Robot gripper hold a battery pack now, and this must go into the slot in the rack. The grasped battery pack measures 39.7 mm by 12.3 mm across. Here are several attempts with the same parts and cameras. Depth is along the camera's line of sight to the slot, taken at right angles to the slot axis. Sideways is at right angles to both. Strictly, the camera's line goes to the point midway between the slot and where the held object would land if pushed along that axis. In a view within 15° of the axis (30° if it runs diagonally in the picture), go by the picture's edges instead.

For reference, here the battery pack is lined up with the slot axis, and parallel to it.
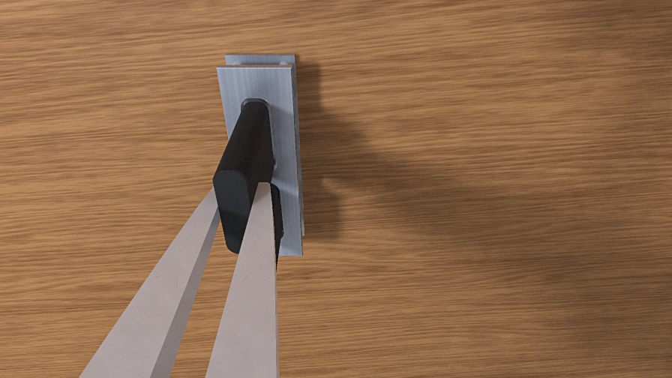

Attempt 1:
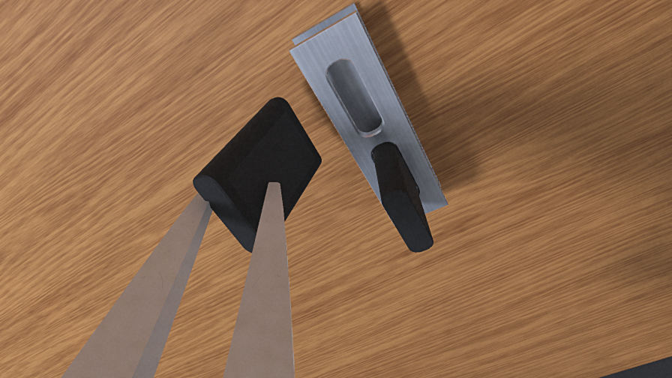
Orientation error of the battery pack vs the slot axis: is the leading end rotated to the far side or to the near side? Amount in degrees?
7 degrees to the near side
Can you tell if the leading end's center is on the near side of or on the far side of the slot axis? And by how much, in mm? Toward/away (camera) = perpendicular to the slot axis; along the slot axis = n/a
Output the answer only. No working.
14.2 mm to the far side
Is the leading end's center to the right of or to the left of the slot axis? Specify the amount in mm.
28.5 mm left
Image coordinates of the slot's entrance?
(356, 100)

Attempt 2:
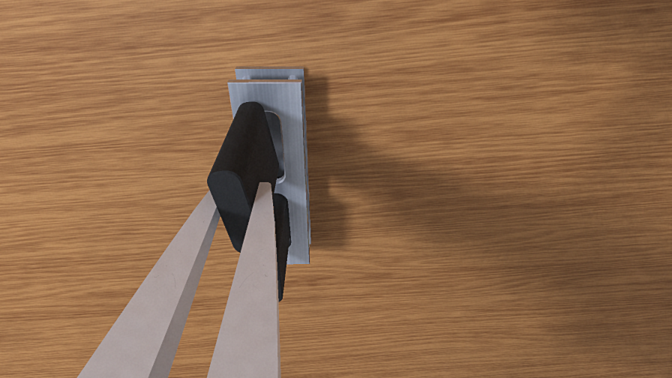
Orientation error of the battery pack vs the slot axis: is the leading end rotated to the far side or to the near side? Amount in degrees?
0 degrees
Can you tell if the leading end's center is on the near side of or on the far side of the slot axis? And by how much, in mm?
5.0 mm to the near side
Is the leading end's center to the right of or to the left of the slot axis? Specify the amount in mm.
5.7 mm left
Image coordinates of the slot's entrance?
(269, 149)

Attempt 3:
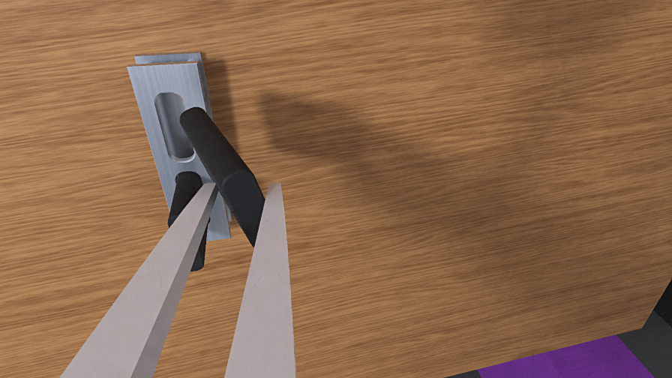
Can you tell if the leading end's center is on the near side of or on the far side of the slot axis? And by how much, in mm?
12.5 mm to the near side
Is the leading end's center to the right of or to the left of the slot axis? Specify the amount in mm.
15.7 mm right
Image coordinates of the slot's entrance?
(175, 129)

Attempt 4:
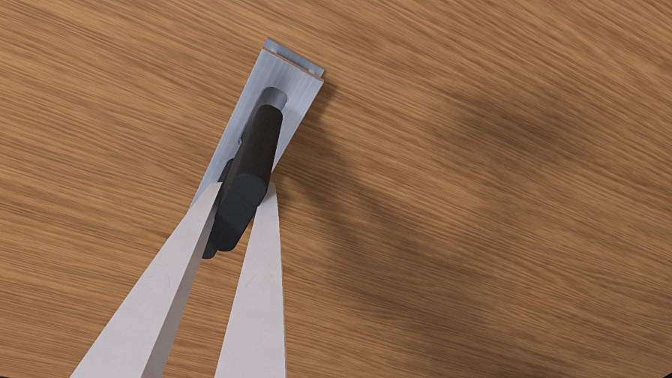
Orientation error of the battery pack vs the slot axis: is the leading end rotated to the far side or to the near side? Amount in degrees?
0 degrees
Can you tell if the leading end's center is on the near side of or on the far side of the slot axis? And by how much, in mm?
0.4 mm to the far side
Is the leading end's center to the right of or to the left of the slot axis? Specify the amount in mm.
0.2 mm right
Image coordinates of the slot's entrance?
(262, 122)

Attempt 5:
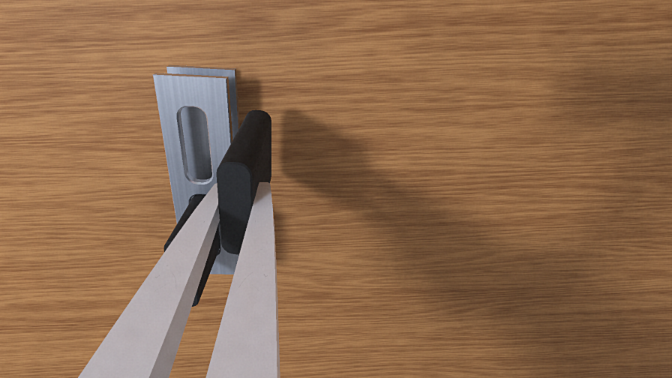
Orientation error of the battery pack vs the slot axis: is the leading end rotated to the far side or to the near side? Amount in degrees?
0 degrees
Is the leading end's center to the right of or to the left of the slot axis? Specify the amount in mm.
26.7 mm right
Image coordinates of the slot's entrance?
(195, 147)

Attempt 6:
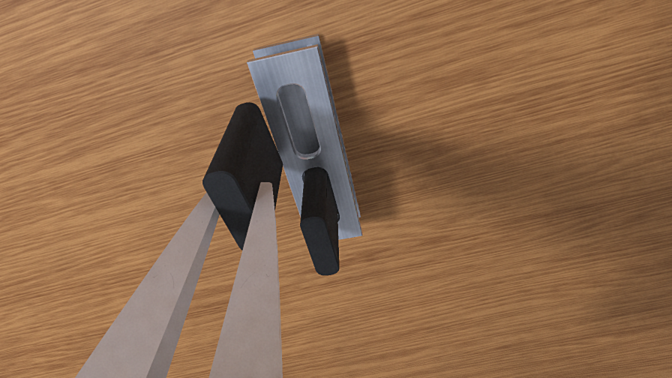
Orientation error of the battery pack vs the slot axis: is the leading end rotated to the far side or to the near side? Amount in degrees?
0 degrees
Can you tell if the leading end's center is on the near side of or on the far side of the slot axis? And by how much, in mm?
9.1 mm to the far side
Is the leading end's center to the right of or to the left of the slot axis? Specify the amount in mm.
17.3 mm left
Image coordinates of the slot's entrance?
(299, 123)
